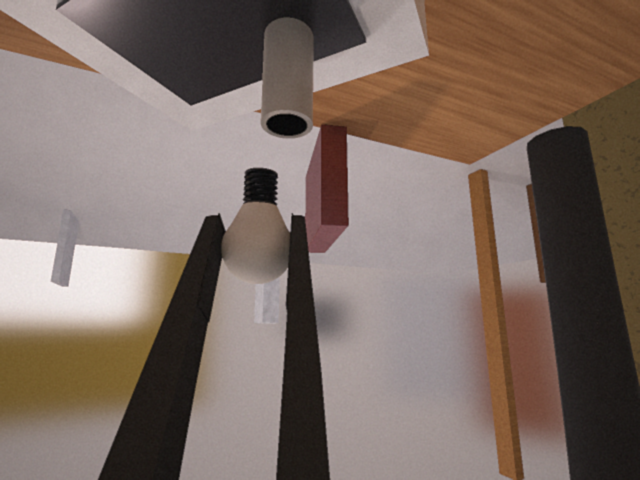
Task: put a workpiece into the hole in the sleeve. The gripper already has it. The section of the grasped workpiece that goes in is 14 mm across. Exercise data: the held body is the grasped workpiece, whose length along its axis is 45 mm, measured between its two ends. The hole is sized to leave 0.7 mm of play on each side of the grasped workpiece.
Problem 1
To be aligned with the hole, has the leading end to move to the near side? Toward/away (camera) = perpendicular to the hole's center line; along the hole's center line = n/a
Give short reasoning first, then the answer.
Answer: Leading end at (261, 172), hole at (286, 125)
Gap along the axis ≈ 12.8 mm
Pushed straight in, it lands at (262, 144)
Its miss has a component of 20.6 px to the far side
Scale that way ≈ 1.31 px/mm
Offset = 20.6 / 1.31 = 15.7 mm
So: yes

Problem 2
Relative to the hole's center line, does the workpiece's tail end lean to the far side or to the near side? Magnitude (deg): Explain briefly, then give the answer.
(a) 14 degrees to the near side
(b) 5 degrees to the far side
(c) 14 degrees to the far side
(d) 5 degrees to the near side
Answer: If it were straight, the workpiece would be seen about 66° from end-on
It's seen about 71° from end-on
Its tail end leans 71 - 66 = 5° to the far side, so its leading end points to the near side
So: b

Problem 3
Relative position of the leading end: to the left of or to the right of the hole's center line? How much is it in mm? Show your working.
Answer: Leading end at (261, 172), hole at (286, 125)
Gap along the axis ≈ 12.8 mm
Pushed straight in, it lands at (262, 144)
Its miss has a component of 23.6 px left
Scale that way ≈ 2.57 px/mm
Offset = 23.6 / 2.57 = 9.2 mm
So: left, 9.2 mm
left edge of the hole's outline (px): (266, 123)
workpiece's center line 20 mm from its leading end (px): (259, 221)
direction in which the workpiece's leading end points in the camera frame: [0.02, -0.99, 0.15]
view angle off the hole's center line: 59 degrees
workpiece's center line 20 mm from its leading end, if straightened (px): (259, 220)
